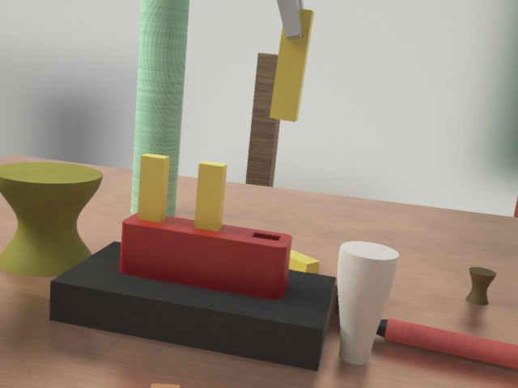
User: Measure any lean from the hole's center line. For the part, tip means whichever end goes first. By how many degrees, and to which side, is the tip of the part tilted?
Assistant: 2.2° to the left
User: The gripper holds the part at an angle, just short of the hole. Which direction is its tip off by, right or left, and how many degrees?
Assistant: Left, 2.2 degrees
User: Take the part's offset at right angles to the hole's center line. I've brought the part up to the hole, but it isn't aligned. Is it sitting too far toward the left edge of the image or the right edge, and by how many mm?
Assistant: The right edge, 3.2 mm
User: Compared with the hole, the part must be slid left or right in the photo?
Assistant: Left
